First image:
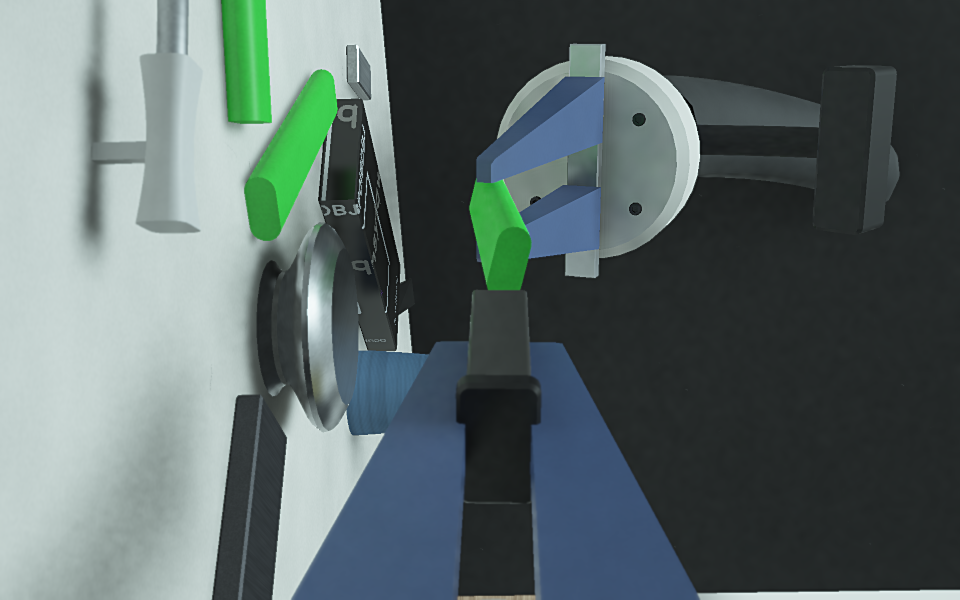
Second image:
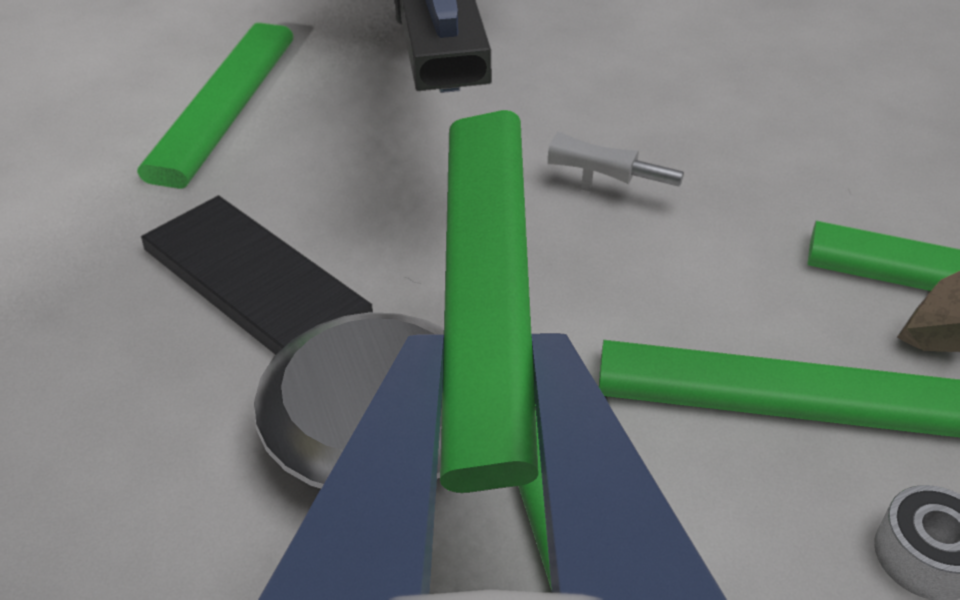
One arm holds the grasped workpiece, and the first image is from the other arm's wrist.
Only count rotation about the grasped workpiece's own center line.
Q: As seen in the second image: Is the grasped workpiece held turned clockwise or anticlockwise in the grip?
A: anticlockwise

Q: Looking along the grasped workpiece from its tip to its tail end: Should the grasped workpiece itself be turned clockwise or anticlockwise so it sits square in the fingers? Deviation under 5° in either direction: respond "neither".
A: anticlockwise
